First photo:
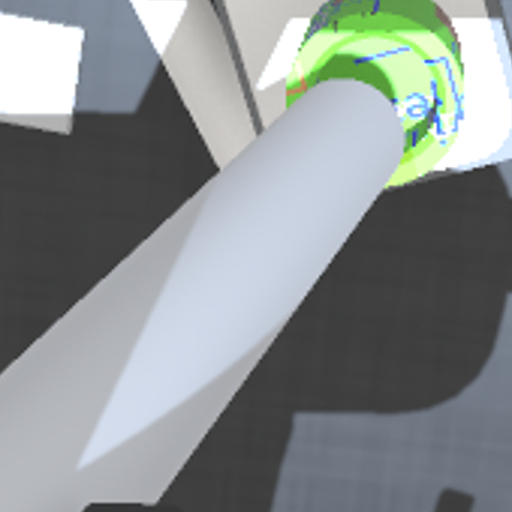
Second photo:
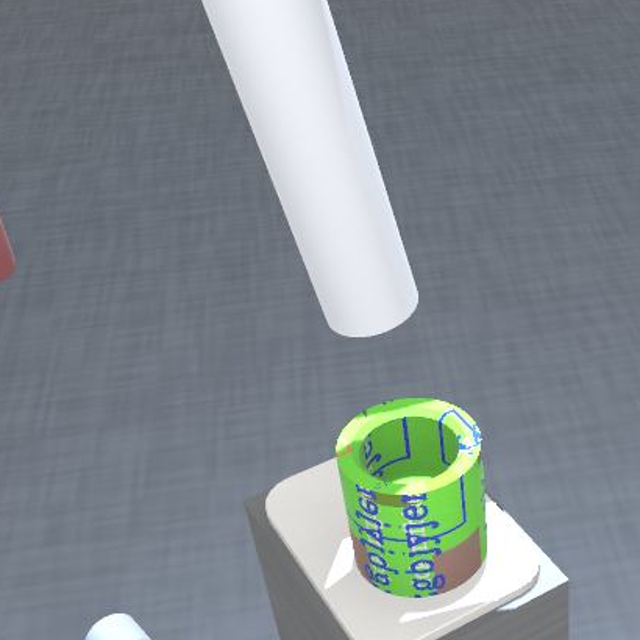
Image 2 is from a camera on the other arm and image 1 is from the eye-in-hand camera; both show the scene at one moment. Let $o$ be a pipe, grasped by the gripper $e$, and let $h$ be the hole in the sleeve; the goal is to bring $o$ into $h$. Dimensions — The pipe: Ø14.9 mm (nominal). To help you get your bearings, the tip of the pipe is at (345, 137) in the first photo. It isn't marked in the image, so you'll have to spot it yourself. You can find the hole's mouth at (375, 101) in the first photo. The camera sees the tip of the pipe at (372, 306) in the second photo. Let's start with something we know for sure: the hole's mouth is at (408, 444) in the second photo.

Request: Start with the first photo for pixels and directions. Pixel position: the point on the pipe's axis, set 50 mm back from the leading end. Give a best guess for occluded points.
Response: (235, 262)
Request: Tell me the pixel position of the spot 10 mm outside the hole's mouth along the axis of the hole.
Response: (373, 118)
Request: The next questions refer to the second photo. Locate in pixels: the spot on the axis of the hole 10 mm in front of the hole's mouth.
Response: (403, 399)
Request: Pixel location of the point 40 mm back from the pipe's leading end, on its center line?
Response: (290, 71)
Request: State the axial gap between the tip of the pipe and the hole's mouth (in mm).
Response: 28.3 mm
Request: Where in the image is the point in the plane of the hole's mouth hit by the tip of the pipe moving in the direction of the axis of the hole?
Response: (390, 440)
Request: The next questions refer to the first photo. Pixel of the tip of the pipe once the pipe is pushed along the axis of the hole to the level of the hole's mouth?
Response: (355, 87)
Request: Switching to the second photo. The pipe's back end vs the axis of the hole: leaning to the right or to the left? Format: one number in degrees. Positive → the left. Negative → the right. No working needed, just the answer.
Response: 9
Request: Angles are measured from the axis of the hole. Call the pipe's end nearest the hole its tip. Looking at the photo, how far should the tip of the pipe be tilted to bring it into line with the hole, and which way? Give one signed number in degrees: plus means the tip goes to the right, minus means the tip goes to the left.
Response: -9°
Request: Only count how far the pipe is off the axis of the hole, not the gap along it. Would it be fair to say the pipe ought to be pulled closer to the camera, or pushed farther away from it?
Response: pulled
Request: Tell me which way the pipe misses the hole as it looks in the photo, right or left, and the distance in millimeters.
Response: Left, 3.0 millimeters
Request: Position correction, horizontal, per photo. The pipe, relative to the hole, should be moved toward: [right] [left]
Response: Right
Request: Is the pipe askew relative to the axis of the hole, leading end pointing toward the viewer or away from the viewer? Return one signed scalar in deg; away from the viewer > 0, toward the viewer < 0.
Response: 1
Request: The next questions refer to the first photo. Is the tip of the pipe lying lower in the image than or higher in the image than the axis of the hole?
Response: Higher
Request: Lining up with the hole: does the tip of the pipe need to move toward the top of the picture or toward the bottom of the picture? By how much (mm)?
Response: Down, 2.0 mm
